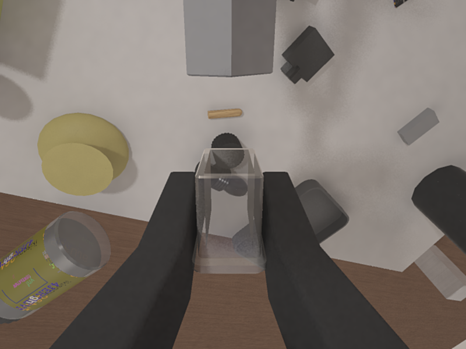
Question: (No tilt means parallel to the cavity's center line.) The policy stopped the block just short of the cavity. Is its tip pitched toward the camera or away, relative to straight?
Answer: Its tip is pitched away from the camera.
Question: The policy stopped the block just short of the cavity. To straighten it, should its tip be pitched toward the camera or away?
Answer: Its tip should be pitched toward the camera.
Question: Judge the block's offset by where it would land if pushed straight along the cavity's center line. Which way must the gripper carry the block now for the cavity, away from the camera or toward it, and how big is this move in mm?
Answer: Away from the camera, 5.4 mm.
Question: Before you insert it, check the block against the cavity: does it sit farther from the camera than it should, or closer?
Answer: Closer
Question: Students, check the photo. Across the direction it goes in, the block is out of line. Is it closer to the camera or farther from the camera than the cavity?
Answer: Closer
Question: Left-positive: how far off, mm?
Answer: -1.1 mm
